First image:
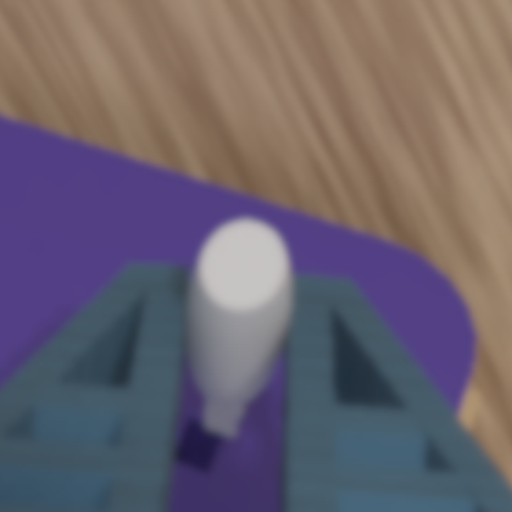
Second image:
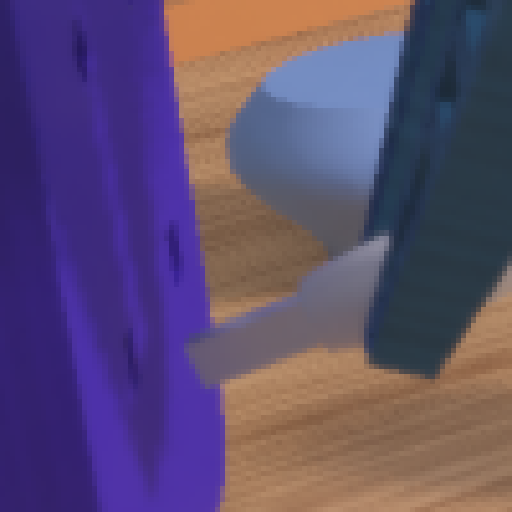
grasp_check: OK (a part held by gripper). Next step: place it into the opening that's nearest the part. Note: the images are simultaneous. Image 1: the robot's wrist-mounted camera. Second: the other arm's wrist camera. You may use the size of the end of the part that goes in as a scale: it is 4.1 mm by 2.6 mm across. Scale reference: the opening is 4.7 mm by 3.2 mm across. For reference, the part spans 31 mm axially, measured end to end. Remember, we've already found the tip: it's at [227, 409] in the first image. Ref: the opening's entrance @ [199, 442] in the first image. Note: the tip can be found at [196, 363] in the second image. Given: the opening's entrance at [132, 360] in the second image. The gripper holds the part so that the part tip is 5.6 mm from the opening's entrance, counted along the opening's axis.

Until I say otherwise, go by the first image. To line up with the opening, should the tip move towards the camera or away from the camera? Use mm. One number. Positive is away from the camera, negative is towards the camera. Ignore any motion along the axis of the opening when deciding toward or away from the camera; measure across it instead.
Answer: 0.2

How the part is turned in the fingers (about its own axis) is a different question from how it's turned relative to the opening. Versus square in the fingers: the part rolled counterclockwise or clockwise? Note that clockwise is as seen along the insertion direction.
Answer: clockwise

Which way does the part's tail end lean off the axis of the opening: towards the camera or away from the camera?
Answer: towards

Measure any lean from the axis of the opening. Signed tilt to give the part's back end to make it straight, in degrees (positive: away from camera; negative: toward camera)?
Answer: +17°
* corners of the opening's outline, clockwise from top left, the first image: [190, 414], [225, 426], [208, 471], [172, 458]
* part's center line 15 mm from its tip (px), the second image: [361, 299]
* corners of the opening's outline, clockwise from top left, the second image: [131, 327], [139, 379], [134, 392], [125, 340]
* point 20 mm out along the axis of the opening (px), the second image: [369, 338]
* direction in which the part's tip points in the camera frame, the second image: [-0.91, 0.34, 0.23]
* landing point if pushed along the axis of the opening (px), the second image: [129, 369]
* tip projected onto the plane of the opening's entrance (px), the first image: [219, 448]

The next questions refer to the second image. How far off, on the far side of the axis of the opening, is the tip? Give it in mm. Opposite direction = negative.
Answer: -1.6
